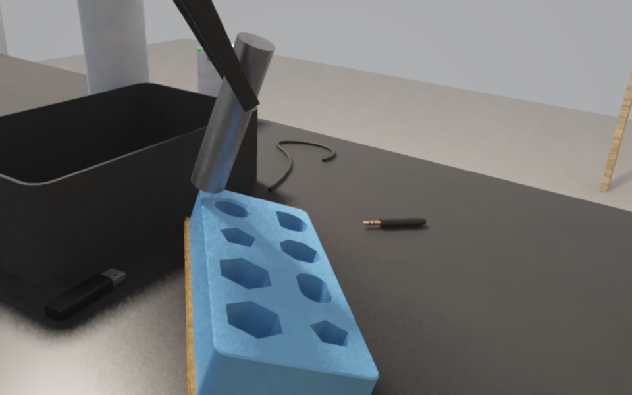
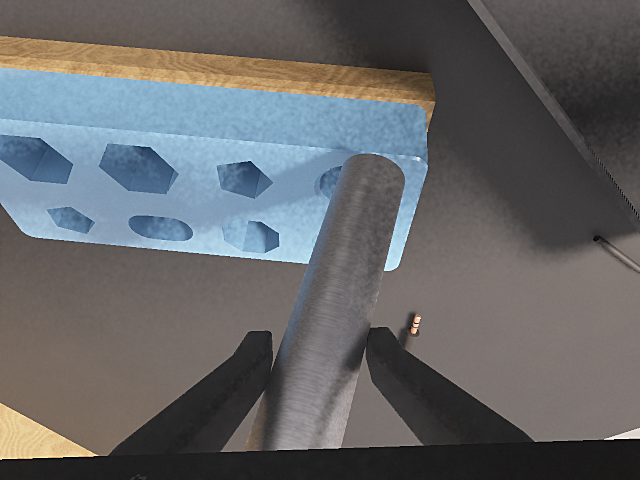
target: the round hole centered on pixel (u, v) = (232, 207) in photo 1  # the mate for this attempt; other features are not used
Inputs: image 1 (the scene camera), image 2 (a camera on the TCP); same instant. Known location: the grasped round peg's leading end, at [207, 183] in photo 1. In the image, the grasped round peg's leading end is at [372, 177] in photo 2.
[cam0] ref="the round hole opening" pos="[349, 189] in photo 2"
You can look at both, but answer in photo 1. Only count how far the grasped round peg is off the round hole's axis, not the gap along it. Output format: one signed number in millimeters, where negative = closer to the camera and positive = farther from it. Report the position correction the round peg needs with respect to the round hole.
-3.7
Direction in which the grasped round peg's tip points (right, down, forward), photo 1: [-0.36, 0.80, 0.48]
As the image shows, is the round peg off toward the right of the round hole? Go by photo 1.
No
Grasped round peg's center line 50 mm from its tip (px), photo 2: [337, 297]
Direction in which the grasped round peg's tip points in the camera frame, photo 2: [0.27, -0.78, 0.56]
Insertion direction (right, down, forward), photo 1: [-0.35, 0.88, 0.32]
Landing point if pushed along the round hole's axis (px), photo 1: [203, 195]
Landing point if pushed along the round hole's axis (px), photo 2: [373, 157]
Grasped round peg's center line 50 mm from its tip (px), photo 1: [230, 117]
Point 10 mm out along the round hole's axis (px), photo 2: [347, 209]
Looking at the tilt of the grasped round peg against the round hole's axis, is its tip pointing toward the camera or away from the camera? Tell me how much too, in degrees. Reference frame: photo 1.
Away, 10 degrees
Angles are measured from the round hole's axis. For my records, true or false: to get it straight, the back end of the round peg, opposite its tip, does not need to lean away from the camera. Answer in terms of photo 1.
False
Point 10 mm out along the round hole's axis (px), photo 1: [237, 194]
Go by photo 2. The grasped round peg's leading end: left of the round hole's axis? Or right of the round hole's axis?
Right
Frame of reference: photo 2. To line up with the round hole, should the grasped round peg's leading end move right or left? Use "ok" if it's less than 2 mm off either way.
Left
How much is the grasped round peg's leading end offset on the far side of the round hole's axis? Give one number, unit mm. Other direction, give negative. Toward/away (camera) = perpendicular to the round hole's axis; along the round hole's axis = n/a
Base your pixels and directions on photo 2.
-18.9
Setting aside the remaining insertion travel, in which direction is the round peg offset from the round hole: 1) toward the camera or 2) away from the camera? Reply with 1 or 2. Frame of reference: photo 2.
1
